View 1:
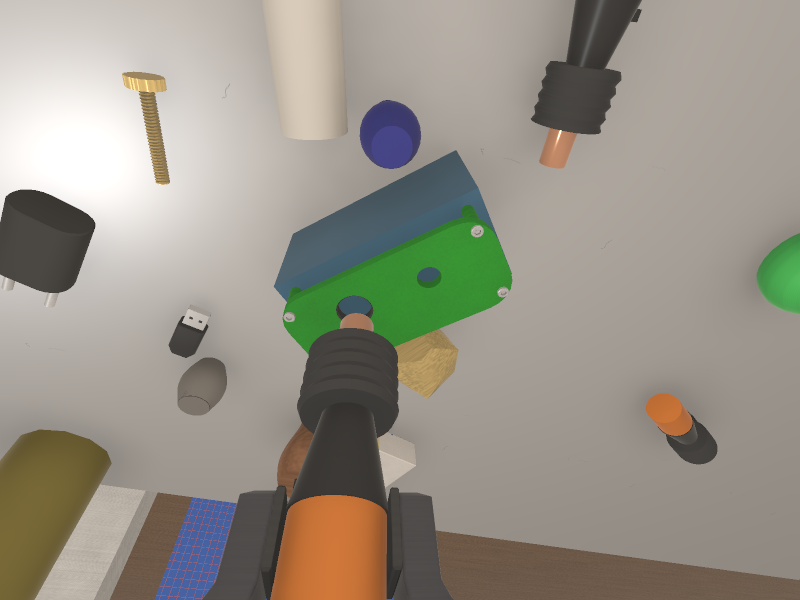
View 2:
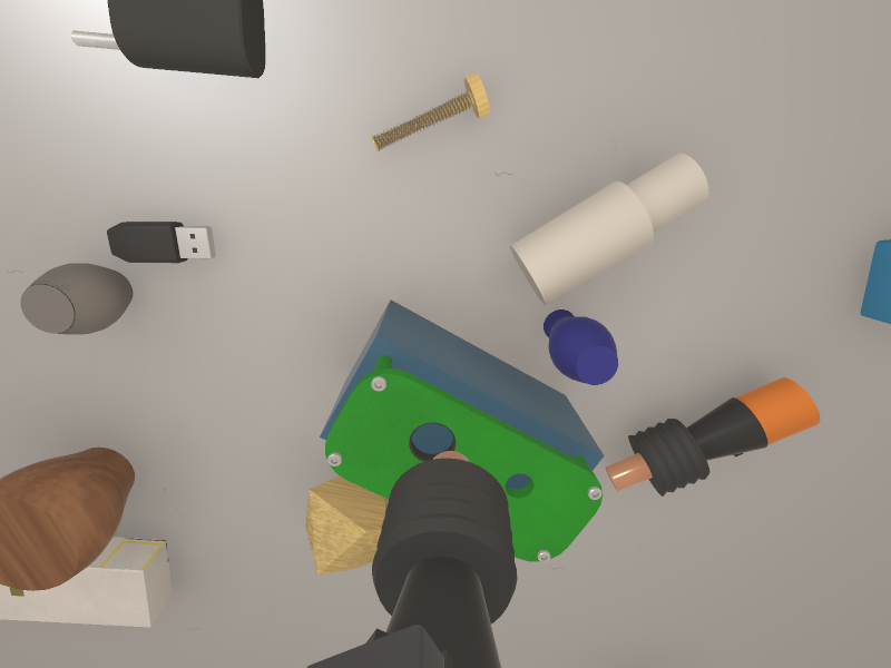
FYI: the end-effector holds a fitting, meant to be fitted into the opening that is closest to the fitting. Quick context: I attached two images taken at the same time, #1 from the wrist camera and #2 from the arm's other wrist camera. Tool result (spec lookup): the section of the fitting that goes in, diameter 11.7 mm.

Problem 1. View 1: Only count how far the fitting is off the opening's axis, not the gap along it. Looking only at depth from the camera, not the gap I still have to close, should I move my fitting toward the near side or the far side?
Toward the far side.
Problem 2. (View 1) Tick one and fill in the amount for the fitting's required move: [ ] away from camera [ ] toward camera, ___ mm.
Away from camera, 5.1 mm
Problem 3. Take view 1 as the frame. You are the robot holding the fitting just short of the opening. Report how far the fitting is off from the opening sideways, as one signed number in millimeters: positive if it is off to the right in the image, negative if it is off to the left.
+1.2 mm
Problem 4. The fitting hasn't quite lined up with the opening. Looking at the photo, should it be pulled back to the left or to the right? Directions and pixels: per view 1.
It should be pulled back to the left.
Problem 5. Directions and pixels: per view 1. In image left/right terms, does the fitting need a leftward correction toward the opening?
Yes
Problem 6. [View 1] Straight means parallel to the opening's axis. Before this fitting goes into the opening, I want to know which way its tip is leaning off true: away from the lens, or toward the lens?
Toward the lens
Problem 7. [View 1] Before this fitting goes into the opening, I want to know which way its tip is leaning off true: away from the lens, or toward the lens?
Toward the lens
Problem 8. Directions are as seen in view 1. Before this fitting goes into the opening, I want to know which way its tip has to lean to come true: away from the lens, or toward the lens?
Away from the lens
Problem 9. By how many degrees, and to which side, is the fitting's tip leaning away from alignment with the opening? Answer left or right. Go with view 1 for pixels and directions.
2 degrees, right
